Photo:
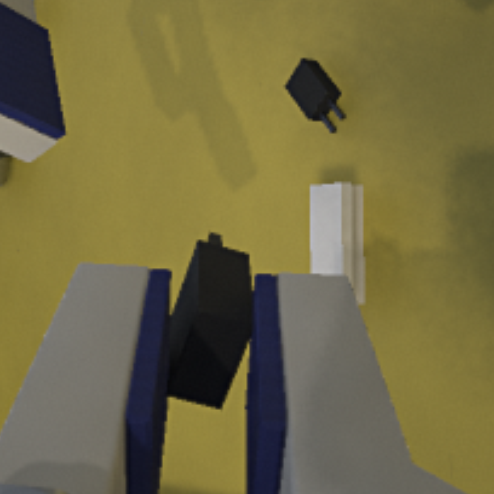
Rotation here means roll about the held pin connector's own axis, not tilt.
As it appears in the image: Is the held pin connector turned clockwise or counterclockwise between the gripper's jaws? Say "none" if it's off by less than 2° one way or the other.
clockwise
